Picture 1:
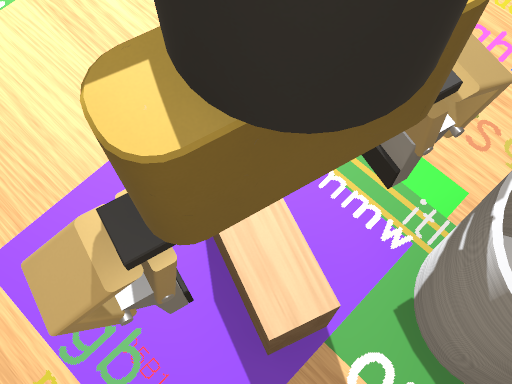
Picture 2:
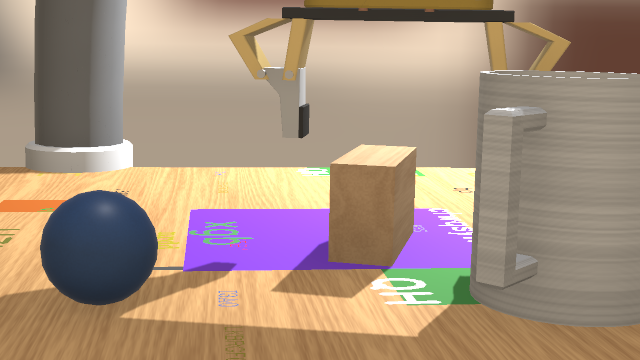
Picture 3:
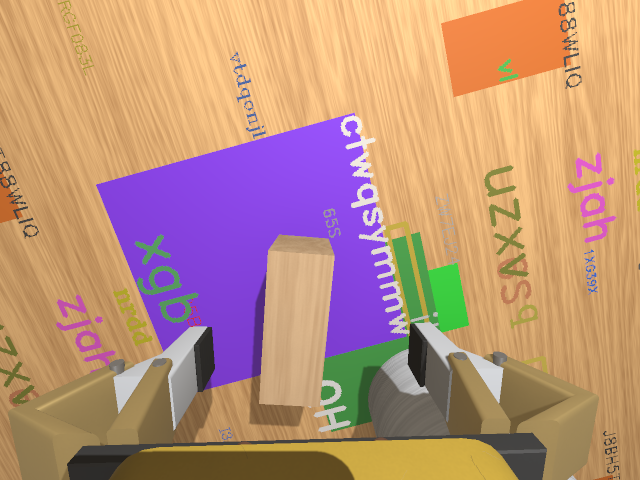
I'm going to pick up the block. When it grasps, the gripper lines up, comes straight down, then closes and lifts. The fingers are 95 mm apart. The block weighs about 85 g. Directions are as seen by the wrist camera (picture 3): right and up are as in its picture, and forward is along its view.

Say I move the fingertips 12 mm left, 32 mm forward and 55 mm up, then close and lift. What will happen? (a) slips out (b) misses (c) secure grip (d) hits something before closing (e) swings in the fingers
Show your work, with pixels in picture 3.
Open fingertips: [212, 234] and [371, 233]
Their height above the table: 19 mm
Way in: clear.
The fingers overlap it by 32 mm from their tips.
Width at the pads: 32 mm
Once gripped, the pads press on it head-on.
Weight: about 85 g
Center of mass: [297, 312], 41 mm horizontally from the middle of where it's gripped
The pads can hold that.
Answer: c

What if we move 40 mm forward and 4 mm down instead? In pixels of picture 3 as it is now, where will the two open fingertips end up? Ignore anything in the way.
[237, 329] and [389, 327]

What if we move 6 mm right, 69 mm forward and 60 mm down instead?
[257, 394] and [387, 391]
